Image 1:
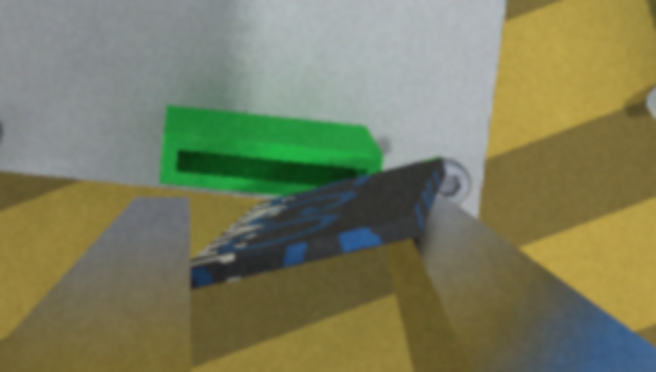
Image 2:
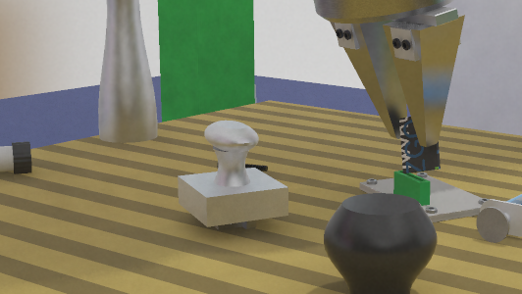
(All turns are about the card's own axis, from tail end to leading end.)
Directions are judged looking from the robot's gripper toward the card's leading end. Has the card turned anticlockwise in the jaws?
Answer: Yes
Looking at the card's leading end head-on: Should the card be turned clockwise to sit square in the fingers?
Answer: No
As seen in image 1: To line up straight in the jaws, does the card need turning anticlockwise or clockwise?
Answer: Clockwise
